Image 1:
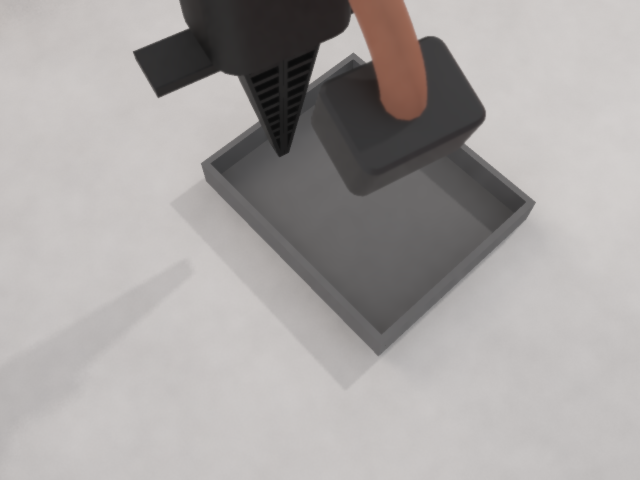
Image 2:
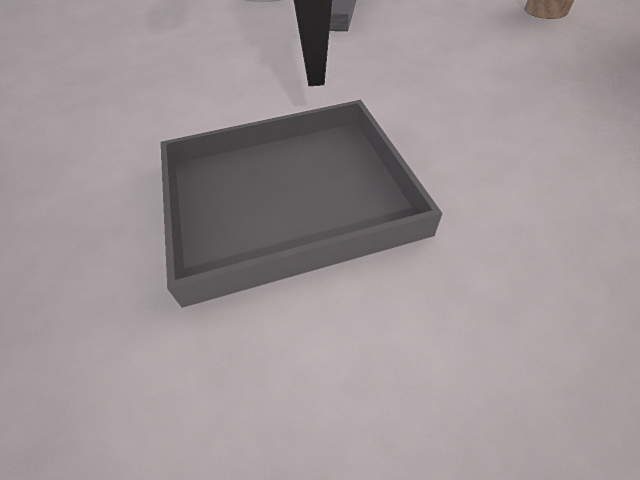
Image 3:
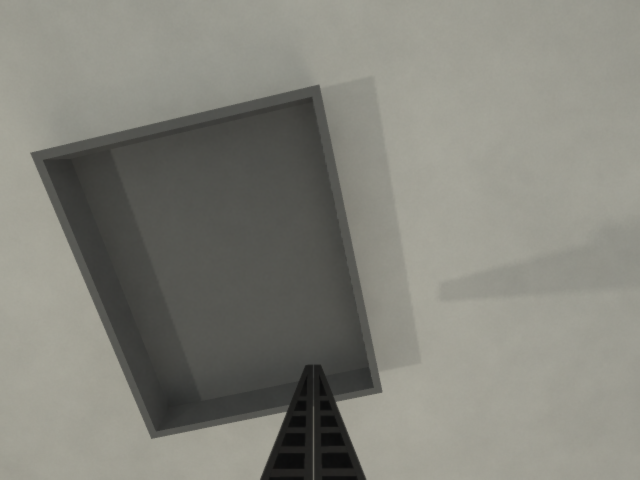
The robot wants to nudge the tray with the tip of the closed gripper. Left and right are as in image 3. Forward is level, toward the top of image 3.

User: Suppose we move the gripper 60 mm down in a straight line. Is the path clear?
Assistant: No.
